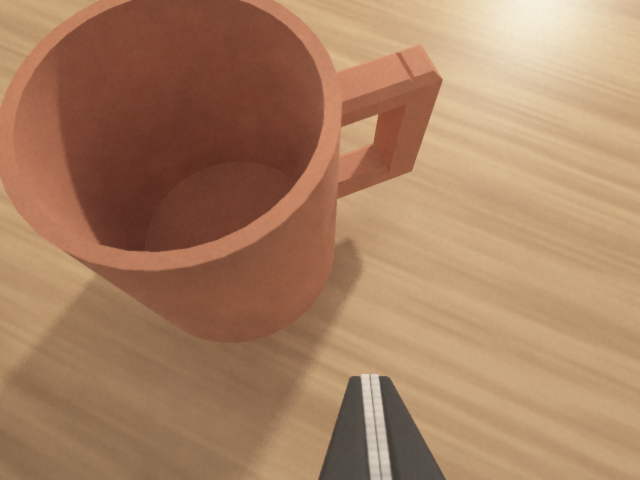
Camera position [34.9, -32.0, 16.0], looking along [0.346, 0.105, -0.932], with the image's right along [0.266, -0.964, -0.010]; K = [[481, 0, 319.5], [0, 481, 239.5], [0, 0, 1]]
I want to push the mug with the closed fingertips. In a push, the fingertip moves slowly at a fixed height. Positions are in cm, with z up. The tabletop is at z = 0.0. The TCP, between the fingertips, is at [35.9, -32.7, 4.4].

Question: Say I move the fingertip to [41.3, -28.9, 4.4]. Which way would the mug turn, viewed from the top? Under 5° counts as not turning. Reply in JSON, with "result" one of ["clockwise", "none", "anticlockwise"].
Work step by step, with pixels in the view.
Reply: The push goes from [368, 389] to [278, 155].
In the view, it goes mostly up.
The center of mass is at [237, 195]. Projected to the push's height, it's at [231, 179].
The push's line passes right of the center of mass.
Pushing up, right of the center of mass, turns it counterclockwise.
Answer: {"result": "anticlockwise"}

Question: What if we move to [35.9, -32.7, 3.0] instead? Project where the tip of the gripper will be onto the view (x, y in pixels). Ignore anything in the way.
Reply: [363, 393]

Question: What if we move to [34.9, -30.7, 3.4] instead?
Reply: [275, 413]

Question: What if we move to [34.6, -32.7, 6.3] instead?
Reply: [360, 455]

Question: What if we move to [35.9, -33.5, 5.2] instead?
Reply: [406, 396]

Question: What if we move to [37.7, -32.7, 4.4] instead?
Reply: [385, 314]

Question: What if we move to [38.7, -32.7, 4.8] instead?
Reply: [395, 273]

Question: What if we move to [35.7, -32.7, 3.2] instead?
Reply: [361, 403]
